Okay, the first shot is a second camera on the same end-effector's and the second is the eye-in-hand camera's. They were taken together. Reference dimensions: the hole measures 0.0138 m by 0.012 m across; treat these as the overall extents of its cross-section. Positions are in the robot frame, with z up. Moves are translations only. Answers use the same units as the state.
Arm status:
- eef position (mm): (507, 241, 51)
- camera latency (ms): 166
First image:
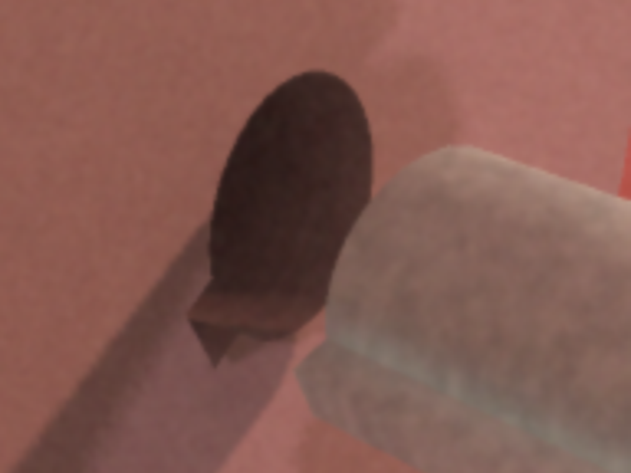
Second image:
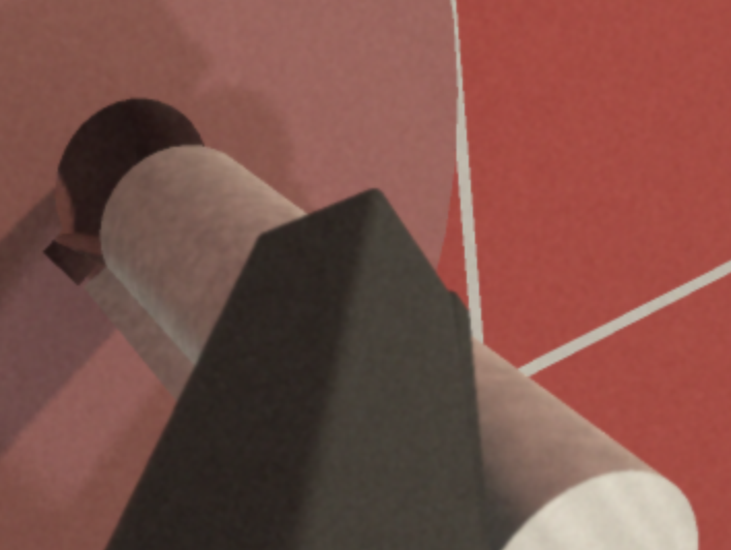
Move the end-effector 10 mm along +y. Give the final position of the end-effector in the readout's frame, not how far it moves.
(507, 251, 51)
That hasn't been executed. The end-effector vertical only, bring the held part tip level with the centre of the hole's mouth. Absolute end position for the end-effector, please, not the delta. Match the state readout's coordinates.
(507, 241, 45)
